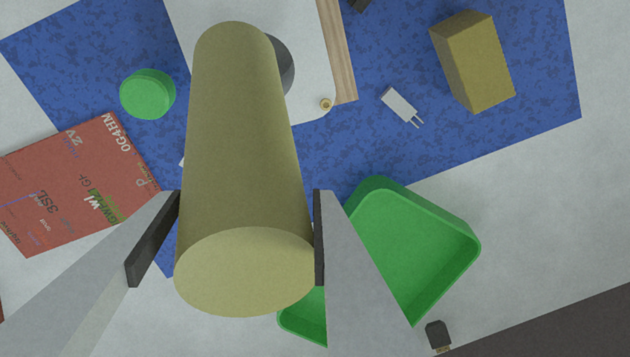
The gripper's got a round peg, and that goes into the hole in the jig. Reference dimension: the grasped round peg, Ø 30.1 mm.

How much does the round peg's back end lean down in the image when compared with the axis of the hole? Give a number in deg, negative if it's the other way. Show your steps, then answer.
Leading end at (235, 60)
50 mm back along its center line: (240, 140)
If it were straight, that would be at (214, 99)
The difference has a component of 43.5 px down in the image
At about 3.44 px/mm, that's 43.5 / 3.44 = 12.6 mm
Its back end leans asin(12.6 / 50) = 15° that way, so its leading end points up in the image
So: 15

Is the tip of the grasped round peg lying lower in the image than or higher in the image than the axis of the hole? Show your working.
Leading end at (235, 60), hole at (257, 70)
Gap along the axis ≈ 13.6 mm
Pushed straight in, it lands at (239, 53)
Its miss has a component of 17.1 px up in the image
Scale that way ≈ 2.53 px/mm
Offset = 17.1 / 2.53 = 6.8 mm
So: higher
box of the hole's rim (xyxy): [219, 31, 294, 106]
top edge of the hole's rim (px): (255, 31)
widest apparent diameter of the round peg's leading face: 82 px
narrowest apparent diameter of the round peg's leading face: 75 px
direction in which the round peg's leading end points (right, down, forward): [-0.16, -0.65, 0.74]
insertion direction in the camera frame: [-0.05, -0.44, 0.89]
